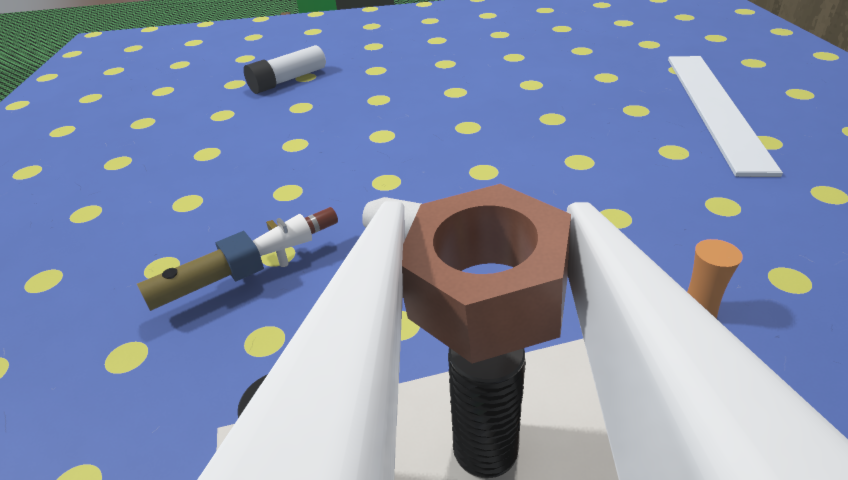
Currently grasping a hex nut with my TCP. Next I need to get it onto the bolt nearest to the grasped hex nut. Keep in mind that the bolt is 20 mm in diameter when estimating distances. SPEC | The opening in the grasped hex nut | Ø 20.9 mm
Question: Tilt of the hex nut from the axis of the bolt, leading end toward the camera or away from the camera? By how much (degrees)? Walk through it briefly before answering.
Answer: Leading end at (489, 296)
10 mm back along its center line: (486, 263)
If it were straight, that would be at (489, 261)
The difference has a component of 1.5 px toward the camera
At about 3.13 px/mm, that's 1.5 / 3.13 = 0.5 mm
Its top leans asin(0.5 / 10) = 3° that way, so its leading end points away from the camera
Answer: Away, 3°
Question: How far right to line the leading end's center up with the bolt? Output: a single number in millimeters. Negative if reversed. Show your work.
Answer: Leading end at (489, 296), bolt at (486, 350)
Gap along the axis ≈ 24.3 mm
Pushed straight on, it lands at (488, 368)
Its miss has a component of 1.7 px right
Scale that way ≈ 4.05 px/mm
Offset = 1.7 / 4.05 = 0.4 mm
Answer: -0.4
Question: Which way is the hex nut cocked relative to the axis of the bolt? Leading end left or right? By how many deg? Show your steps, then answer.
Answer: Leading end at (489, 296)
10 mm back along its center line: (486, 263)
If it were straight, that would be at (489, 261)
The difference has a component of 3.1 px left
At about 4.85 px/mm, that's 3.1 / 4.85 = 0.6 mm
Its top leans asin(0.6 / 10) = 3° that way, so its leading end points right
Answer: Right, 3°
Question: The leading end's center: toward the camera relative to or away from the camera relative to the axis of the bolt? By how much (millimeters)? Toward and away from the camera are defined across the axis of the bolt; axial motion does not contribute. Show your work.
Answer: Leading end at (489, 296), bolt at (486, 350)
Gap along the axis ≈ 24.3 mm
Pushed straight on, it lands at (488, 368)
Its miss has a component of 18.0 px toward the camera
Scale that way ≈ 3.14 px/mm
Offset = 18.0 / 3.14 = 5.7 mm
Answer: Toward, 5.7 mm
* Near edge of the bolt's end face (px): (486, 379)
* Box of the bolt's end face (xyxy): [451, 324, 523, 379]
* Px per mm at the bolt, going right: 4.0
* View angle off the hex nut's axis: 44°
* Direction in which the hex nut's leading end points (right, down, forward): [0.13, 0.75, 0.64]
